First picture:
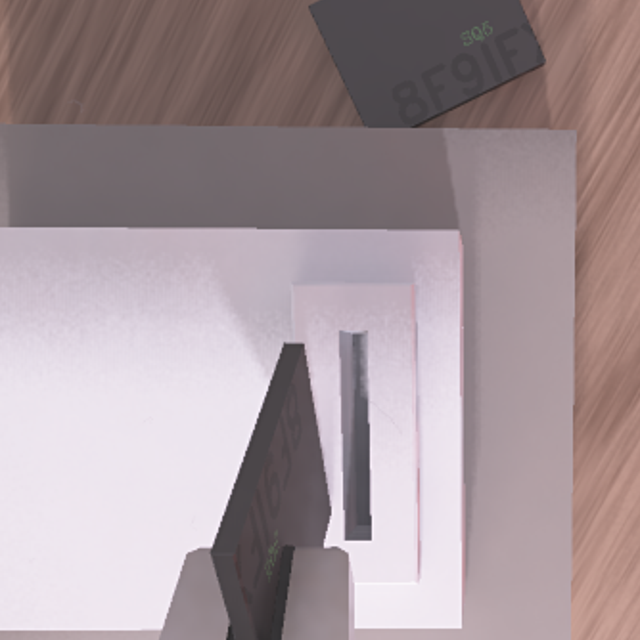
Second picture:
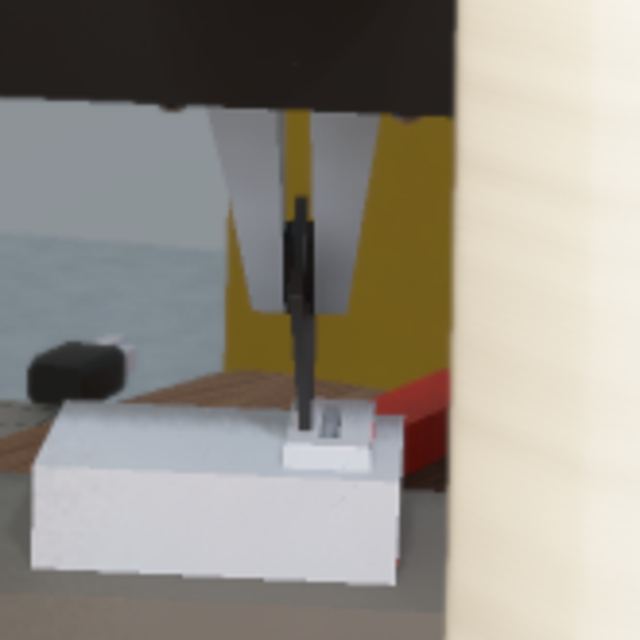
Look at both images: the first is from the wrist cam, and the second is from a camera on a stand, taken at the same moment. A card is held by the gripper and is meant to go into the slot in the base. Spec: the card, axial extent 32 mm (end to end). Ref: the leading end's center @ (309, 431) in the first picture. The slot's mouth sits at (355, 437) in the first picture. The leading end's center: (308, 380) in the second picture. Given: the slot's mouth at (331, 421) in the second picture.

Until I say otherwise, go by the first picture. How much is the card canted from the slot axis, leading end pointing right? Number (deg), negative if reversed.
+3
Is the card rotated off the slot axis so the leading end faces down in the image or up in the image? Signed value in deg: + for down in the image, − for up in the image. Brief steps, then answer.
Leading end at (309, 431)
30 mm back along its center line: (252, 631)
If it were straight, that would be at (250, 454)
The difference has a component of 187.3 px down in the image
At about 11.09 px/mm, that's 187.3 / 11.09 = 16.9 mm
Its rear end leans asin(16.9 / 30) = 34° that way, so its leading end points up in the image
Answer: -34
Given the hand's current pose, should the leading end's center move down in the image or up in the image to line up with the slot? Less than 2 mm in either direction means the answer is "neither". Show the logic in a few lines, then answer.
Leading end at (309, 431), slot at (355, 437)
Gap along the axis ≈ 6.8 mm
Pushed straight in, it lands at (319, 428)
Its miss has a component of 9.2 px up in the image
Scale that way ≈ 8.37 px/mm
Offset = 9.2 / 8.37 = 1.1 mm
Answer: neither
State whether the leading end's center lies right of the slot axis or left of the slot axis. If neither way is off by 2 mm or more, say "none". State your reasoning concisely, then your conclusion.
Leading end at (309, 431), slot at (355, 437)
Gap along the axis ≈ 6.8 mm
Pushed straight in, it lands at (319, 428)
Its miss has a component of 35.8 px left
Scale that way ≈ 8.41 px/mm
Offset = 35.8 / 8.41 = 4.3 mm
Answer: Left
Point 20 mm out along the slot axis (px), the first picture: (331, 450)
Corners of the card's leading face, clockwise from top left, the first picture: (284, 341), (304, 341), (332, 510), (314, 510)
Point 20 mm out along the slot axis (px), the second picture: (335, 306)
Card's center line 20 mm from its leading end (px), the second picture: (302, 297)
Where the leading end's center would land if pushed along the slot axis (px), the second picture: (306, 419)
